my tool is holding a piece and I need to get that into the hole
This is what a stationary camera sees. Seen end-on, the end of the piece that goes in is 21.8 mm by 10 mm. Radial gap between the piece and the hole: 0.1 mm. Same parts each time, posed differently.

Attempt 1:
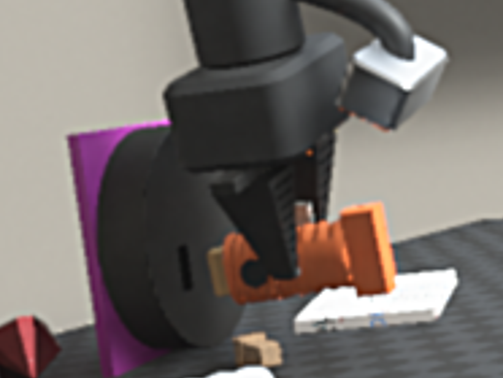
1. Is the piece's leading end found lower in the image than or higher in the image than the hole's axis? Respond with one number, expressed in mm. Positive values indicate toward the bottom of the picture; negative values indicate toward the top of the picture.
3.0
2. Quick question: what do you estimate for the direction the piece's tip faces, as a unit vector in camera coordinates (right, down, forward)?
[-0.94, 0.13, 0.32]

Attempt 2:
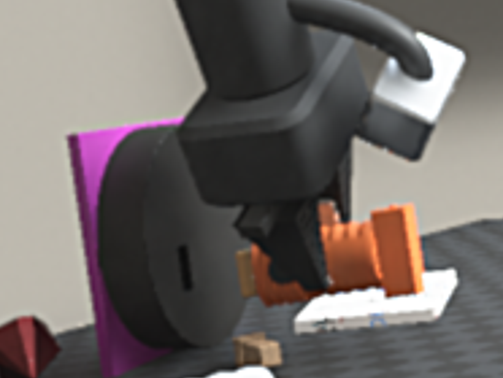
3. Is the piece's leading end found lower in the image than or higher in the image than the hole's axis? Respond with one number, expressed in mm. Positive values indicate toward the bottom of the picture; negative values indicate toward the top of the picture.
4.8
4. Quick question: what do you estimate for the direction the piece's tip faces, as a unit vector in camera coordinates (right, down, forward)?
[-0.94, 0.13, 0.32]

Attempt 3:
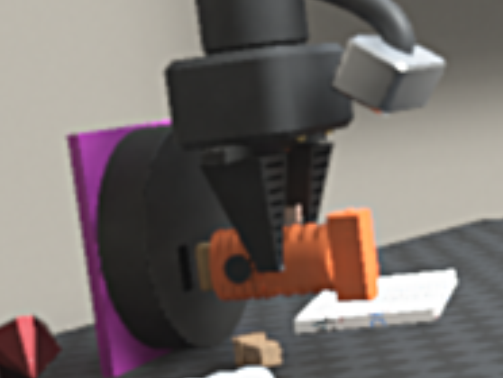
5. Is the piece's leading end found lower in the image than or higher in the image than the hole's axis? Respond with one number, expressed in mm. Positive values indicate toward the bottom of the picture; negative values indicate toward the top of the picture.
0.0
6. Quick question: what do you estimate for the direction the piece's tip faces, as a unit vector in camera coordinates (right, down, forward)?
[-0.92, 0.06, 0.38]

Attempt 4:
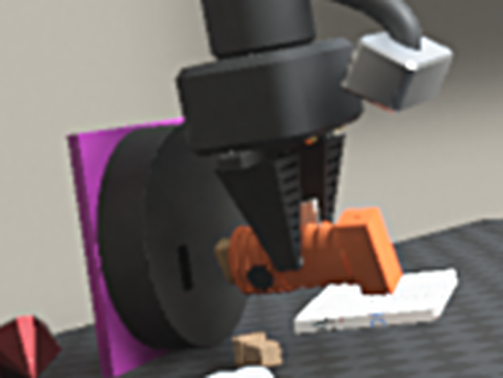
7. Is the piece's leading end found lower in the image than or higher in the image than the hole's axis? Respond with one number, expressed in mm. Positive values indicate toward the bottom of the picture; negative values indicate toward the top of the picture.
-1.5
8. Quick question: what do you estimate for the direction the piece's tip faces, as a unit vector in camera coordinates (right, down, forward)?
[-0.90, 0.05, 0.44]

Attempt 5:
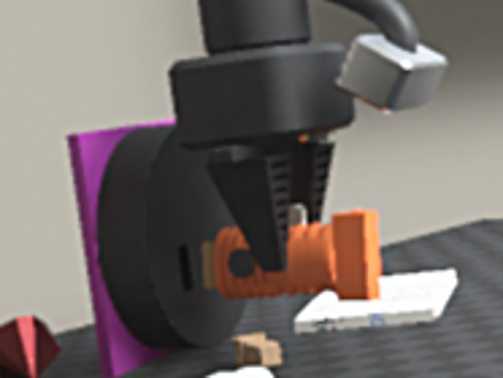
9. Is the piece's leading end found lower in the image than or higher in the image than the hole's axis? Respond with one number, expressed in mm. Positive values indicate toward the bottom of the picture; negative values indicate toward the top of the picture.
-0.6
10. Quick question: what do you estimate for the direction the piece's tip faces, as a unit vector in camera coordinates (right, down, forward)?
[-0.92, 0.05, 0.40]

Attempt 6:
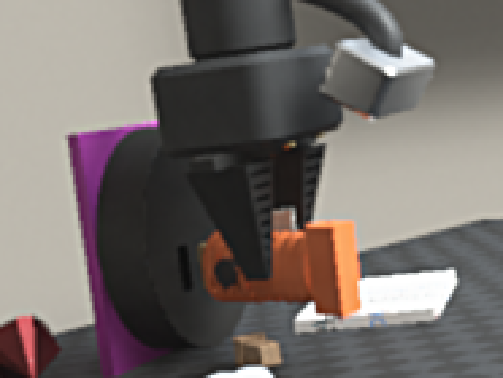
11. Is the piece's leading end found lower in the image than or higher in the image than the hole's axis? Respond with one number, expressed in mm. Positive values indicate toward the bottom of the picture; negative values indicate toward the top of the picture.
-0.6
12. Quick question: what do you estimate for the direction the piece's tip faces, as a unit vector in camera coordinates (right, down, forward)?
[-0.79, -0.02, 0.61]

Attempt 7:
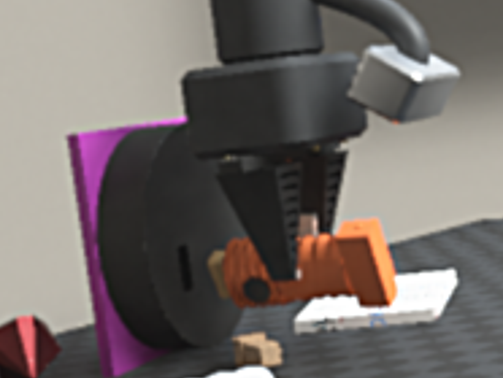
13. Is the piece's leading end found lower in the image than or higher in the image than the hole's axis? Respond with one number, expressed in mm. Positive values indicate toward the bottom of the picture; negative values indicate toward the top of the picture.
4.2
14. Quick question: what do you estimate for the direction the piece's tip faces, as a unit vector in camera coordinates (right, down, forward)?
[-0.92, 0.06, 0.38]

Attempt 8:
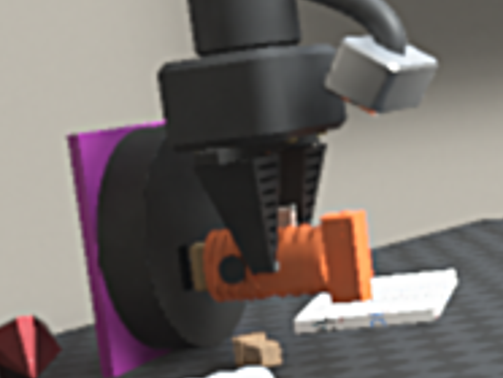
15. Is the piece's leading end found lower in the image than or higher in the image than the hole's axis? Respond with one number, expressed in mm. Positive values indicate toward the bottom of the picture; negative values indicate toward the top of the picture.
0.0
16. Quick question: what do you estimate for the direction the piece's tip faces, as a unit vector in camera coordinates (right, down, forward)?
[-0.92, 0.05, 0.38]
